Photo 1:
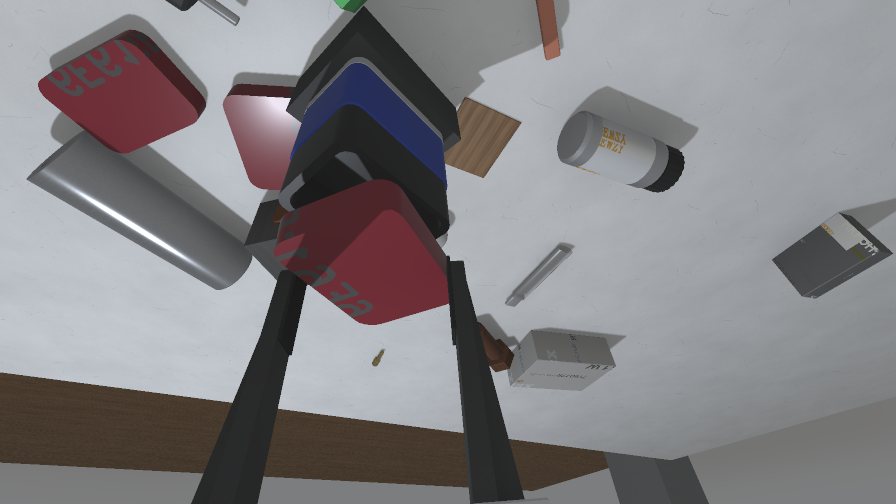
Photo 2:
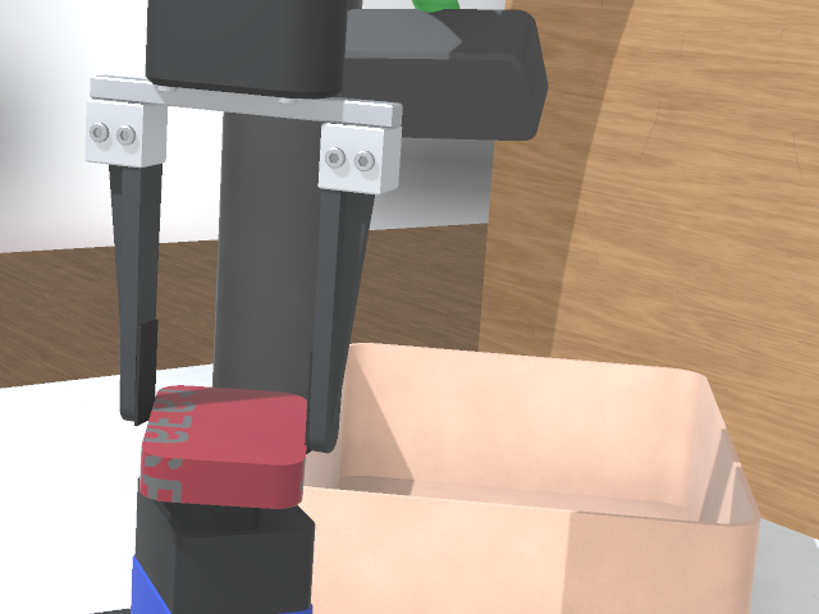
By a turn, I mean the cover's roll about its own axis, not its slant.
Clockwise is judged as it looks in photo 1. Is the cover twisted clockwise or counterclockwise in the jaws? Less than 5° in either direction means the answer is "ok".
counterclockwise
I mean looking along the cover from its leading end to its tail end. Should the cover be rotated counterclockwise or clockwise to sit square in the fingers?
counterclockwise
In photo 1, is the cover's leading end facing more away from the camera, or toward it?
away
